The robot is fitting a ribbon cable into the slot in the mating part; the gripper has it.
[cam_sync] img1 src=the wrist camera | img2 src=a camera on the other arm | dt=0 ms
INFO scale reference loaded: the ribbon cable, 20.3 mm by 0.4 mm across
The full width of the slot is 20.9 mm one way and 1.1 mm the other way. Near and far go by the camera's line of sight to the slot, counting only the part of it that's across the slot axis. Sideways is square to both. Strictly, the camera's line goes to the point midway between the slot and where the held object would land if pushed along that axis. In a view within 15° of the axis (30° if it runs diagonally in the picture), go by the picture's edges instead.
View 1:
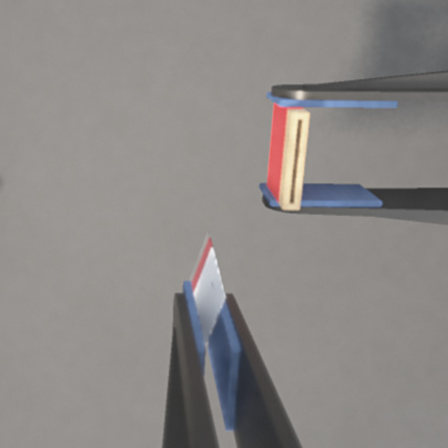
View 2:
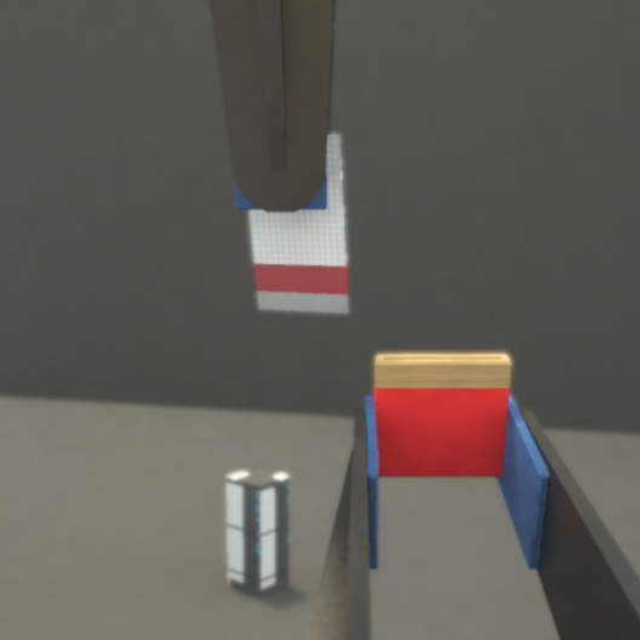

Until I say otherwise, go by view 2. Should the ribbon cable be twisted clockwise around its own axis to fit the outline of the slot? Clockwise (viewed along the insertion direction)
No
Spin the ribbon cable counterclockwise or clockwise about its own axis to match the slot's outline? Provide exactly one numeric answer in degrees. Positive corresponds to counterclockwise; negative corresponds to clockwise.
17
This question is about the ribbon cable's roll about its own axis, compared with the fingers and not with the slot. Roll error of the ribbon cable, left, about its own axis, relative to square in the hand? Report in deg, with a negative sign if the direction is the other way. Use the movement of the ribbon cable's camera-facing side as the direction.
17
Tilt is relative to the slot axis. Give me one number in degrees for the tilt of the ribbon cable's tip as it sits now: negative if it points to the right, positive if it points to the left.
-3°
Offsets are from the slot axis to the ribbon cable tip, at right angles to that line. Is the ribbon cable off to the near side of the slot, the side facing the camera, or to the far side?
far
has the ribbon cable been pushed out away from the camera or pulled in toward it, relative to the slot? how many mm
pushed out away from the camera, 23 mm
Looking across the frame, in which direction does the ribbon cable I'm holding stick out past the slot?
To the left.
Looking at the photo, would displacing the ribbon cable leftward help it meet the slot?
No
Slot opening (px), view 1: [296, 162]
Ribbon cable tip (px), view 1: [195, 265]
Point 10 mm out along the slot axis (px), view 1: [305, 172]
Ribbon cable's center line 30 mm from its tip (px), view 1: [205, 326]
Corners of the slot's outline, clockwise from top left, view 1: [298, 119], [303, 119], [294, 204], [289, 204]
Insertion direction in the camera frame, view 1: [0.03, -0.36, 0.93]
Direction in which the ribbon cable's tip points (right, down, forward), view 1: [0.02, -0.41, 0.91]
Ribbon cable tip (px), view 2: [302, 311]
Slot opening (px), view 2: [442, 357]
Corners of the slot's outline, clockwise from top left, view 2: [384, 356], [500, 356], [501, 358], [384, 358]
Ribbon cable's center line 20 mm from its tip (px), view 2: [295, 215]
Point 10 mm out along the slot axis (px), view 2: [445, 304]
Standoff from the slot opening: 2 mm
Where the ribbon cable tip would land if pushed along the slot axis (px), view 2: [303, 318]
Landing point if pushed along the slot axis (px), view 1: [194, 263]
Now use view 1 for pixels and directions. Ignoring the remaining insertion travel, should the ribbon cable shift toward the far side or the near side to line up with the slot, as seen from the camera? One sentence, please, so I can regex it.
It should shift toward the near side.
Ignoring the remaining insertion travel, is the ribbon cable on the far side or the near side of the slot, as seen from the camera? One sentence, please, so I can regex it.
It is on the far side.
